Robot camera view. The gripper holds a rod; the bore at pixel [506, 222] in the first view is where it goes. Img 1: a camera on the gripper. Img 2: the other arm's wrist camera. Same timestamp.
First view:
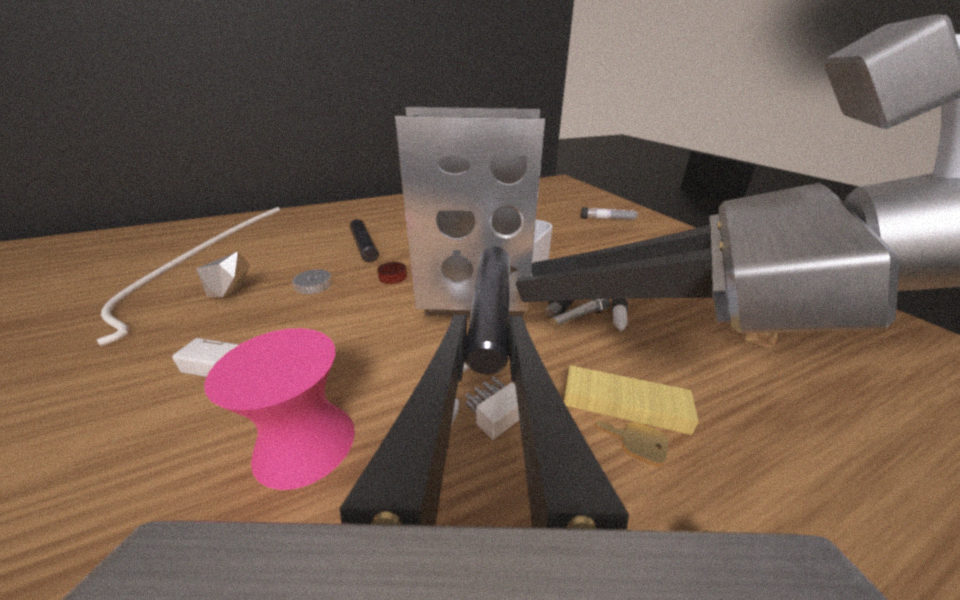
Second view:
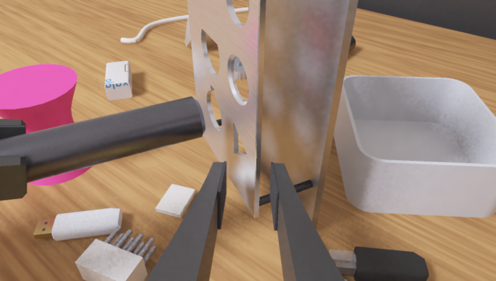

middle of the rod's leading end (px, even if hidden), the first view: [494, 258]
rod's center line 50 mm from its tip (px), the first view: [491, 298]
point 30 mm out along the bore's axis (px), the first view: [508, 239]
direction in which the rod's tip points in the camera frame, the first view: [0.06, -0.55, 0.83]
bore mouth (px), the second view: [237, 80]
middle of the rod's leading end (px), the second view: [200, 115]
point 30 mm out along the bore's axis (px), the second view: [175, 93]
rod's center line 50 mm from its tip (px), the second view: [97, 141]
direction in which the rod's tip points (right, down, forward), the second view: [0.92, -0.25, 0.29]
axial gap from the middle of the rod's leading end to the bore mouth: 17.4 mm
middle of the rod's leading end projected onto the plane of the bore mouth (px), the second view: [231, 107]
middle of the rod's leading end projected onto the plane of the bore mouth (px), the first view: [494, 248]

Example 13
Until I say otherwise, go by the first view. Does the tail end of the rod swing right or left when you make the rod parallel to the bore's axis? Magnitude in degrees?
right, 3°

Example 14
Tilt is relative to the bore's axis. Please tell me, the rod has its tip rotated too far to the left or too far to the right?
Too far to the right.

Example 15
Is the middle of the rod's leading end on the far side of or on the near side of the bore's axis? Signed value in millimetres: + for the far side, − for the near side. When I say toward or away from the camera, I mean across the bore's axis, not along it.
19.7

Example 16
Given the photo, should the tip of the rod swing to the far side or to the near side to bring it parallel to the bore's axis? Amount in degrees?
far side, 1°
